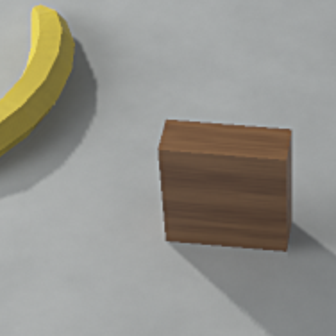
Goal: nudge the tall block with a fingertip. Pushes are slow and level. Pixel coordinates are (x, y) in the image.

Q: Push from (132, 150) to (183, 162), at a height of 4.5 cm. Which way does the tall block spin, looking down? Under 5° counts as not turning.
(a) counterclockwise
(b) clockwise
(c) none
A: c

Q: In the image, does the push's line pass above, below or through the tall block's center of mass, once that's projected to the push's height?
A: Through it

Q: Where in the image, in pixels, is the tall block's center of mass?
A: (227, 186)

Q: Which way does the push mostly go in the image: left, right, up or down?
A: right
